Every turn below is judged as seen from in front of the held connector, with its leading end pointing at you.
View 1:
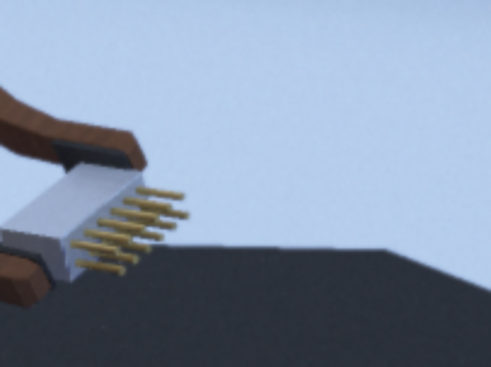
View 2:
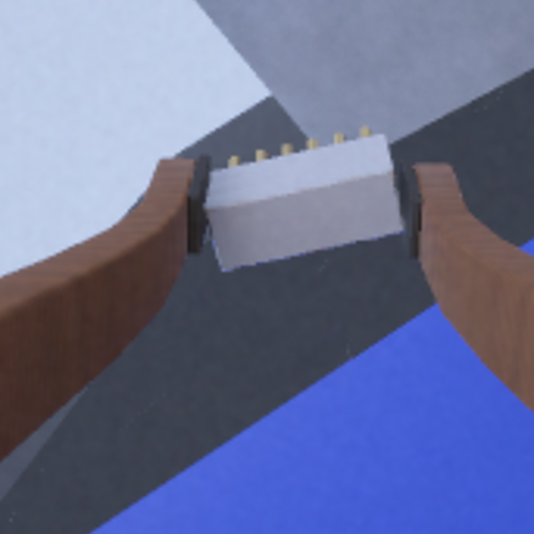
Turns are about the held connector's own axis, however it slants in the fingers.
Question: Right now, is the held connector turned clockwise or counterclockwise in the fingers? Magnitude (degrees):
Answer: Clockwise, 14 deg
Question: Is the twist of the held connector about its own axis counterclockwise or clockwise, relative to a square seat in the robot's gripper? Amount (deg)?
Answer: Clockwise, 14 deg
